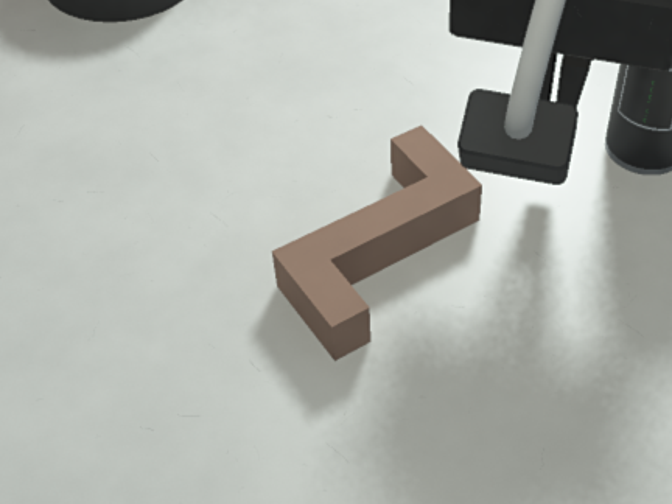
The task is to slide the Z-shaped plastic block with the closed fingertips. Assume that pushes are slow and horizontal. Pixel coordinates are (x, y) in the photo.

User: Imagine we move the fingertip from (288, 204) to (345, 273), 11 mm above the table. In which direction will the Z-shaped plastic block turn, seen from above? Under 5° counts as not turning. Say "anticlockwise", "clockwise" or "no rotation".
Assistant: anticlockwise
